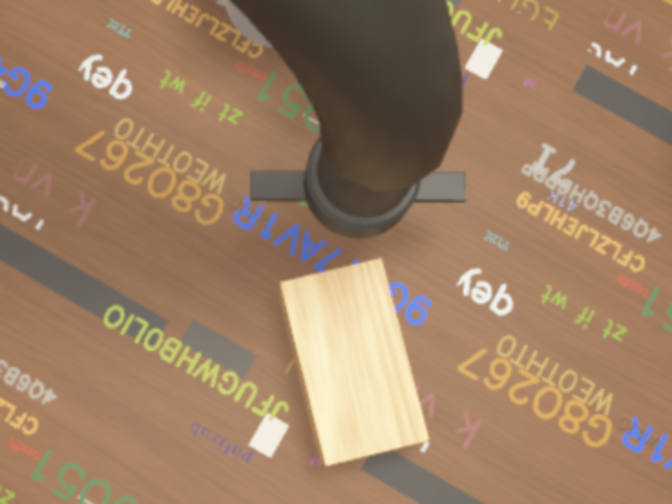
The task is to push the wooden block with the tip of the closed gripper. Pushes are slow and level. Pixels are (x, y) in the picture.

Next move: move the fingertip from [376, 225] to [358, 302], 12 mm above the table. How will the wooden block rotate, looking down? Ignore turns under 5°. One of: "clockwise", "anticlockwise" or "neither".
neither
